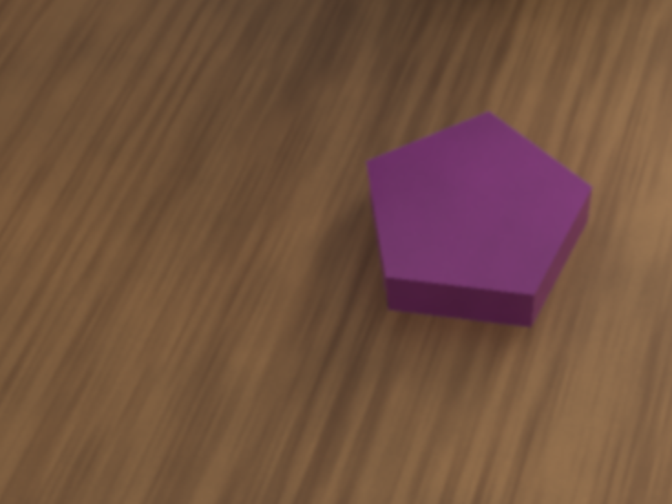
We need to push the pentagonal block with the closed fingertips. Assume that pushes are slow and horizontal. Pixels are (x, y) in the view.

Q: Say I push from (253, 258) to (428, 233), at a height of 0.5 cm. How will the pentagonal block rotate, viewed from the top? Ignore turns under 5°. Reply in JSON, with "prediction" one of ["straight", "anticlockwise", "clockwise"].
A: {"prediction": "straight"}

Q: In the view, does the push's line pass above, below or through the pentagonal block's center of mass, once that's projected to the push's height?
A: Through it

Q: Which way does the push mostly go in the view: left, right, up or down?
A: right
